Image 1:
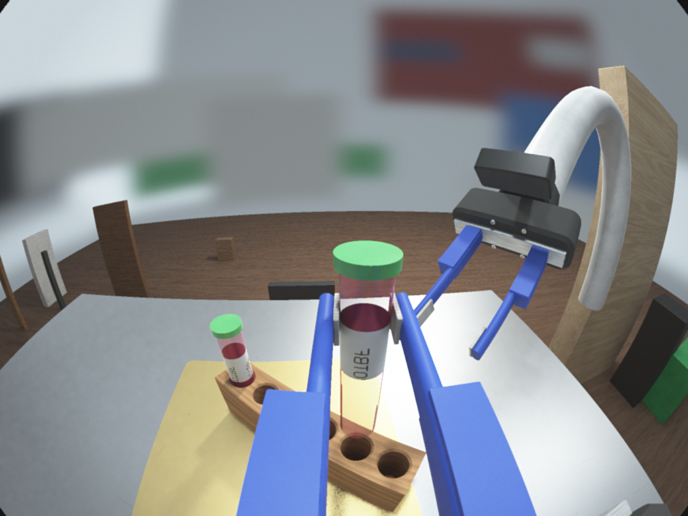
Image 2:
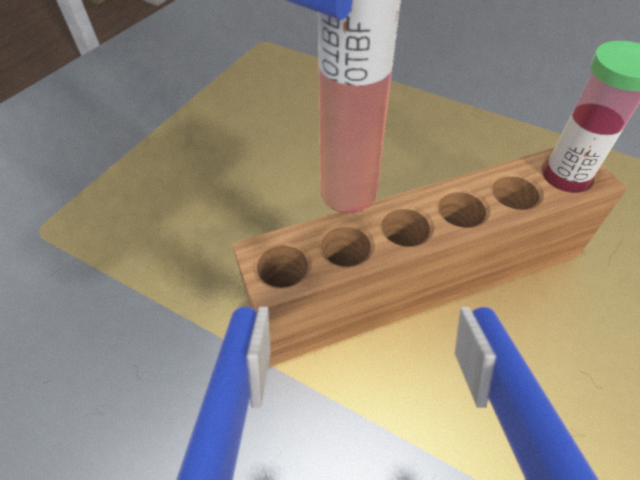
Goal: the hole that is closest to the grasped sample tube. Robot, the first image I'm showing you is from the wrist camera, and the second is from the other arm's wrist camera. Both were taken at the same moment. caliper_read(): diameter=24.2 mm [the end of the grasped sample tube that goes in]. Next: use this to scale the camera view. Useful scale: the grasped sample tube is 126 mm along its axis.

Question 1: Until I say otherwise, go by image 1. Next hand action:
It's lined up and straight, so push it straight in.
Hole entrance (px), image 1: [355, 446]
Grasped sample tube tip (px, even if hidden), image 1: [357, 424]
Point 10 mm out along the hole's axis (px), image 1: [356, 441]
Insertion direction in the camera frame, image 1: [0.00, 0.92, 0.39]
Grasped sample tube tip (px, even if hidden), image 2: [348, 193]
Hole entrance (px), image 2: [346, 243]
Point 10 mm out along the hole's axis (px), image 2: [346, 231]
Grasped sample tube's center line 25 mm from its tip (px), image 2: [350, 149]
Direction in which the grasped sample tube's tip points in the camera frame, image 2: [0.00, 0.60, 0.80]
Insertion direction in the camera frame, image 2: [0.01, 0.60, 0.80]
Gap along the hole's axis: 36 mm
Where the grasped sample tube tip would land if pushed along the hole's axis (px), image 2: [345, 243]
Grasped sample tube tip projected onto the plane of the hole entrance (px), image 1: [356, 446]
